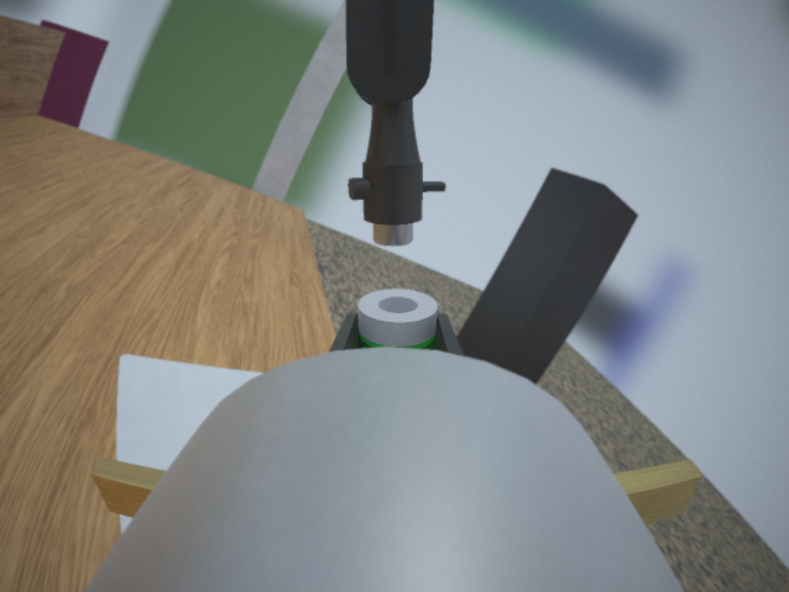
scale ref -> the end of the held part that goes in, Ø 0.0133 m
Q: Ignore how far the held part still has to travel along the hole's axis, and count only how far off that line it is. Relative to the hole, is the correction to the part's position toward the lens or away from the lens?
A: Toward the lens
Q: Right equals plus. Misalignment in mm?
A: -2.2 mm
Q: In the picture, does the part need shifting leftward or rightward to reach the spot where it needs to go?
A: It needs shifting rightward.
